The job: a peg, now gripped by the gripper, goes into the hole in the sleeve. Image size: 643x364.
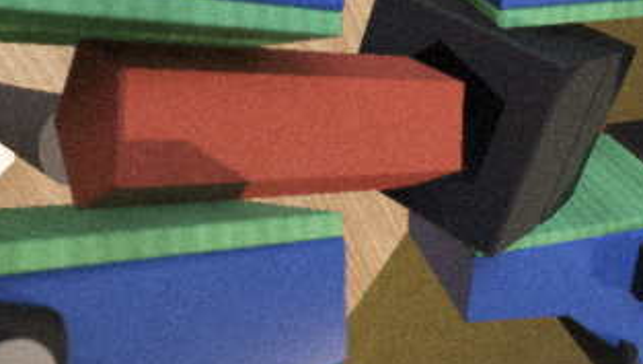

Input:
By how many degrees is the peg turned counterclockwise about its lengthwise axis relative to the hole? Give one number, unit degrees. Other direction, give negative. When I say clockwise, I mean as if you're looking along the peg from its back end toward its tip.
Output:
+25

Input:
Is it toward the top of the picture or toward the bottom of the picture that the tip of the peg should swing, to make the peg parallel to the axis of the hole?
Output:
Up

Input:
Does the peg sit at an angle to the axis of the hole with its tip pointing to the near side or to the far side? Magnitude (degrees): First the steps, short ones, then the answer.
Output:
Tip at (422, 123)
30 mm back along its center line: (134, 124)
If it were straight, that would be at (212, 189)
The difference has a component of 72.6 px to the far side
At about 9.93 px/mm, that's 72.6 / 9.93 = 7.3 mm
Its back end leans asin(7.3 / 30) = 14° that way, so its tip points to the near side
Final answer: 14 deg to the near side

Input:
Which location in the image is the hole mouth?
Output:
(433, 117)

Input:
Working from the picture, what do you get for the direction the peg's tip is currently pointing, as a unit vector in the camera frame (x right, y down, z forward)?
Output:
[0.76, 0.01, 0.64]

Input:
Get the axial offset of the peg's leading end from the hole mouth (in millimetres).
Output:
2.7

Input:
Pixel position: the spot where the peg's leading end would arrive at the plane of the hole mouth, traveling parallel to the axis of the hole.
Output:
(435, 119)
